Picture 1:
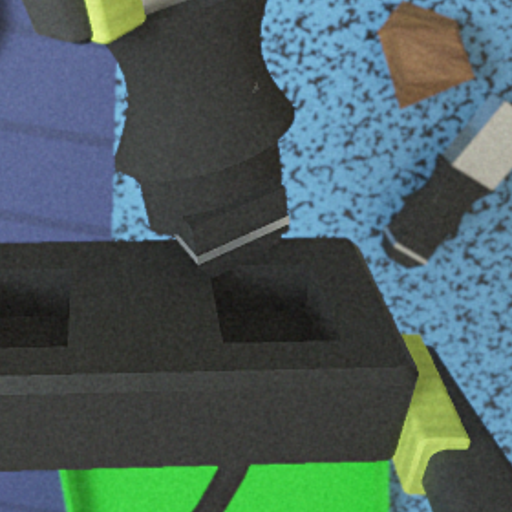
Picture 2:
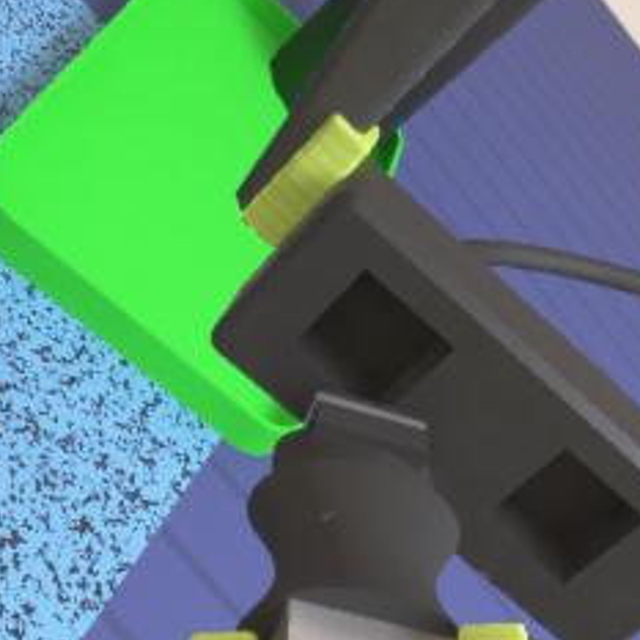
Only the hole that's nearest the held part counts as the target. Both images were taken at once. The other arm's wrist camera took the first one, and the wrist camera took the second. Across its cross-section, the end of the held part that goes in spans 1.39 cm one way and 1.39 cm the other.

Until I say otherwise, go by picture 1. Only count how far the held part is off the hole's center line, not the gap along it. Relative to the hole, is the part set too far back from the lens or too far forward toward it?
Too far back from the lens, 7.6 mm.

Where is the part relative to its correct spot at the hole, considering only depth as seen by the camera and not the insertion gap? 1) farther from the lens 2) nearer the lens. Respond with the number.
1

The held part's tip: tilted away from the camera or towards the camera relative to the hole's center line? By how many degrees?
Away, 4.0°

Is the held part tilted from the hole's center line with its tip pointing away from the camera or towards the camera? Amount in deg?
Away, 4.0°

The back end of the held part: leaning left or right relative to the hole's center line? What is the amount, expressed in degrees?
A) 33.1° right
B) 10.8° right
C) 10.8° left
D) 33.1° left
C

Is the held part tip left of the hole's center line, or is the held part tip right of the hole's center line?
Left

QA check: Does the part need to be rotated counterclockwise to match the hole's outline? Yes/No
No
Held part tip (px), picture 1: [224, 249]
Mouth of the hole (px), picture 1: [270, 301]
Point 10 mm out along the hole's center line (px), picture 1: [278, 242]
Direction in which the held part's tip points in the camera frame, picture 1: [0.20, 0.82, 0.54]
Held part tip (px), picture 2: [351, 425]
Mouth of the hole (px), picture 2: [370, 348]
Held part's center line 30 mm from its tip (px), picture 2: [356, 585]
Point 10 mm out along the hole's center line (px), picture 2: [359, 382]
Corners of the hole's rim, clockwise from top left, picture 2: [365, 268], [455, 348], [375, 423], [288, 348]
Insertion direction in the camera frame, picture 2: [0.14, -0.44, 0.89]
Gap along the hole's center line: 1.8 mm
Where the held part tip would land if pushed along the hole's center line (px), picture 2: [353, 419]
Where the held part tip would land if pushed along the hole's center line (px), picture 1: [223, 258]
